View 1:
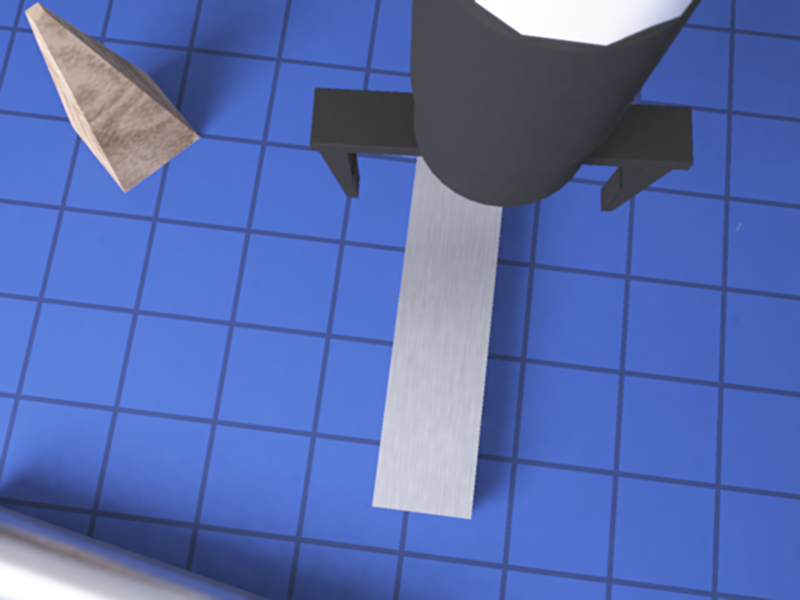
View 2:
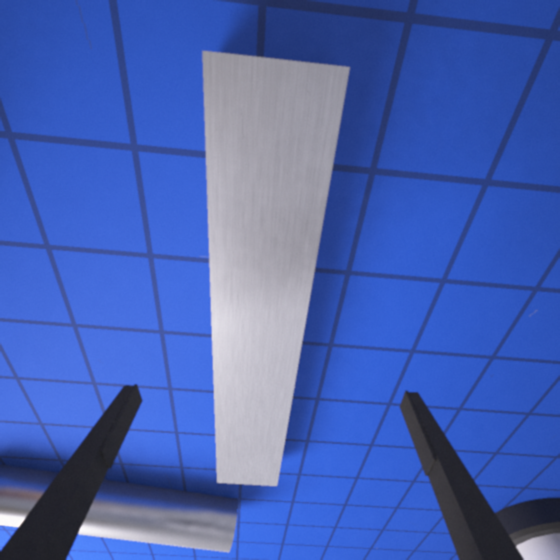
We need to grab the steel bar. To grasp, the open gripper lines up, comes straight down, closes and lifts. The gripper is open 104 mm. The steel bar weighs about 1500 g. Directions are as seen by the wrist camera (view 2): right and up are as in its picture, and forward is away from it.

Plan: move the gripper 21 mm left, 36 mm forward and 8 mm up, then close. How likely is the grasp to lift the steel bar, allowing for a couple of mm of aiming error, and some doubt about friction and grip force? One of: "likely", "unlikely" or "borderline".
borderline

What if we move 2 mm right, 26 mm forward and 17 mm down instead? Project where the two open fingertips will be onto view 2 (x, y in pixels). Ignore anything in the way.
(170, 406) and (384, 412)

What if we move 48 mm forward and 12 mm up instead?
(180, 338) and (366, 342)

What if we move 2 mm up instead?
(140, 388) and (401, 394)
